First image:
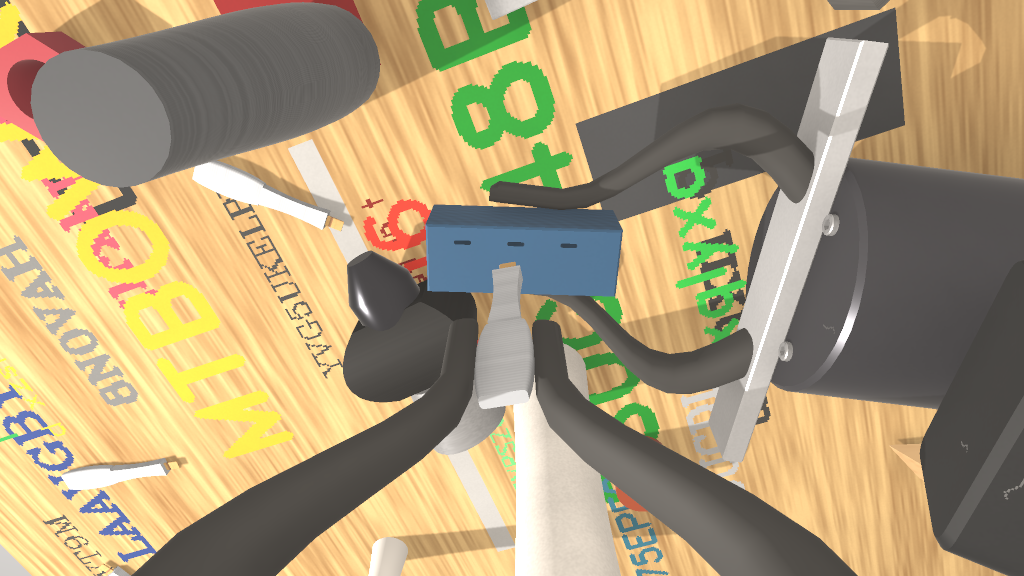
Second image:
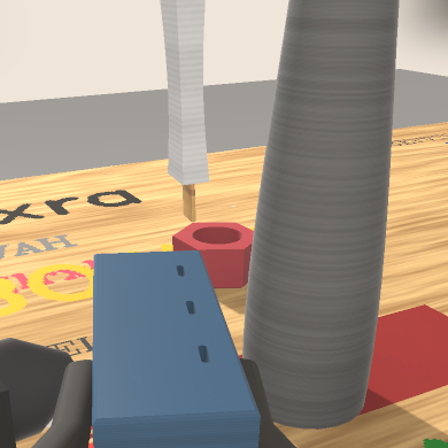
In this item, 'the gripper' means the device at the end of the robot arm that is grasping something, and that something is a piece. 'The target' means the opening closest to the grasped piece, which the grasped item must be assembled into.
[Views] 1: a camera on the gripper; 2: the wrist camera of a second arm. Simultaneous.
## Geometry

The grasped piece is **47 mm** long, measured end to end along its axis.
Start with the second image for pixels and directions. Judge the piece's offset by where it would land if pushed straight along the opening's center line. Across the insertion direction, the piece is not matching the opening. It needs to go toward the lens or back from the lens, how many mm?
Toward the lens, 1.7 mm.
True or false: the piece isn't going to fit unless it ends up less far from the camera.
True
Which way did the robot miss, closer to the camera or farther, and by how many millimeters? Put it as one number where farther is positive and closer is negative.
+1.7 mm
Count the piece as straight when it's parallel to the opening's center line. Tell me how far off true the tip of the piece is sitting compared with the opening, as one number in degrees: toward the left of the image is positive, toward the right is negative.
-3°
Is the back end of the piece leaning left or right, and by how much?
Left, 3°
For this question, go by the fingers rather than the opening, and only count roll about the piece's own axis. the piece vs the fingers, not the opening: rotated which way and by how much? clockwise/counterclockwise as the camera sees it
counterclockwise, 12°
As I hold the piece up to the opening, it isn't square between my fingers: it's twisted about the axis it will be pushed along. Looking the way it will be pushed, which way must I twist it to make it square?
Clockwise
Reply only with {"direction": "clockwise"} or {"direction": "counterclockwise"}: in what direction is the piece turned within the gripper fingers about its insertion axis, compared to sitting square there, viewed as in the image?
{"direction": "counterclockwise"}
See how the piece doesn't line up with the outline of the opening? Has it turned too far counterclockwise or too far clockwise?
counterclockwise
